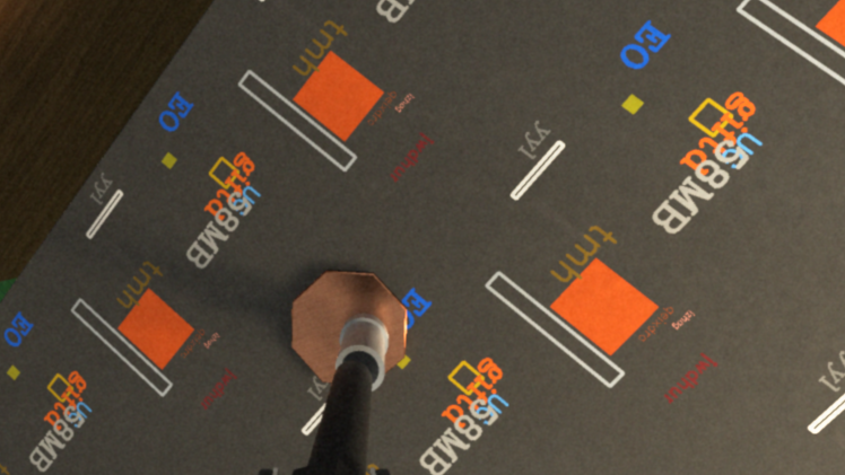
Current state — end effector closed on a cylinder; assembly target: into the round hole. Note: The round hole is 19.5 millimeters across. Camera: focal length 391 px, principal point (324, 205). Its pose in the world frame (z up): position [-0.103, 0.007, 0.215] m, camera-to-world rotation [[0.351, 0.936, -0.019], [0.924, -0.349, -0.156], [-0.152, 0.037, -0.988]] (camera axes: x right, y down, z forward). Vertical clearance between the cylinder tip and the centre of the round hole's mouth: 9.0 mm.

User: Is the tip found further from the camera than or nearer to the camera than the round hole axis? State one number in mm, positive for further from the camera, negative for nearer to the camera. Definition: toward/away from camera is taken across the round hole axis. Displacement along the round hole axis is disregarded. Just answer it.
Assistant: +1.6
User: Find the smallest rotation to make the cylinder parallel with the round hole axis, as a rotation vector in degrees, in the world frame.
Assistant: [1, 2, 0]
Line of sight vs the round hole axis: 25.1 degrees
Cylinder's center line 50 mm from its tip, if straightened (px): (342, 445)
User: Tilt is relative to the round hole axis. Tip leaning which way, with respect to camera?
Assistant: Away from the camera.
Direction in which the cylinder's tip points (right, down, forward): [0.15, -0.01, 0.99]
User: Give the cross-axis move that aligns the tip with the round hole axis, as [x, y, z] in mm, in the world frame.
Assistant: [-0.2, 3.0, 0.0]
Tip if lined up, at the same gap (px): (358, 377)
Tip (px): (352, 379)
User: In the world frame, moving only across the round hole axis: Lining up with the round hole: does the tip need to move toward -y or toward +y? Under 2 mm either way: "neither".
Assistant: +y
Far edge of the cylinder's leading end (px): (350, 398)
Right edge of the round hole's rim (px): (378, 373)
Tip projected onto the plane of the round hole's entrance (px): (354, 371)
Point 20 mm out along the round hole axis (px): (357, 388)
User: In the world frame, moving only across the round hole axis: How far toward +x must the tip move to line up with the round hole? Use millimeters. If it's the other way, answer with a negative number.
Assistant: -0.2
